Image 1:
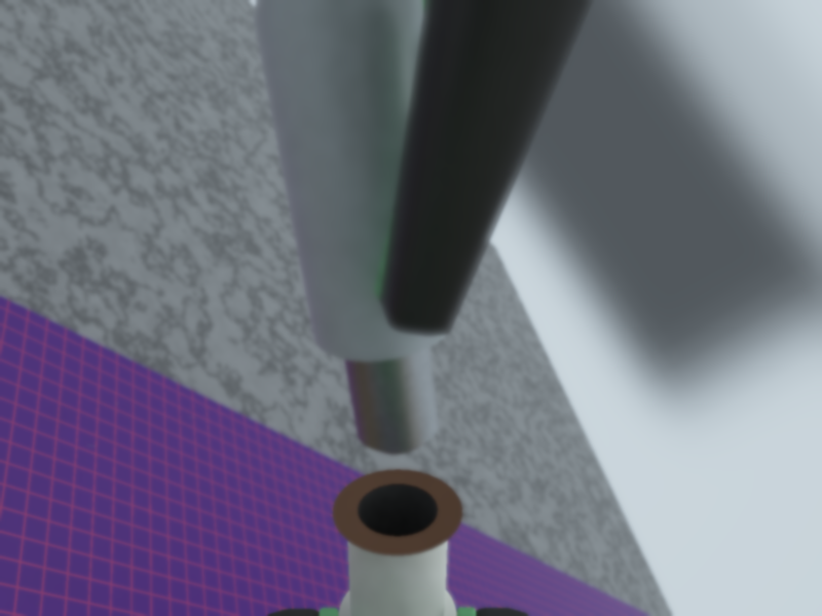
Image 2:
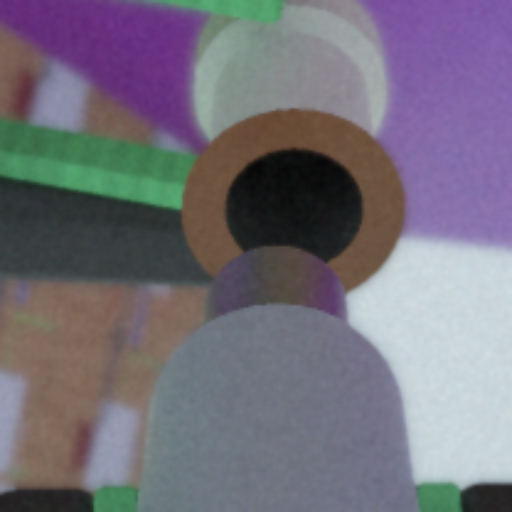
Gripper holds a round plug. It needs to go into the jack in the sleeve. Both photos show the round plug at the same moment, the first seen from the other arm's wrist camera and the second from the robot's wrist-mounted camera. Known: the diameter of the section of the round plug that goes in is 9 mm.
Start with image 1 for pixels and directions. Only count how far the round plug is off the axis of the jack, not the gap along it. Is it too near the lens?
Yes

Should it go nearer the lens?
No

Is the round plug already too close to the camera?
Yes

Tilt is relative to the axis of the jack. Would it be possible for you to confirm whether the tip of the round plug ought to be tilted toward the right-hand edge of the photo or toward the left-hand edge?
It ought to be tilted toward the left-hand edge.

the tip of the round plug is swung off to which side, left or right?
right
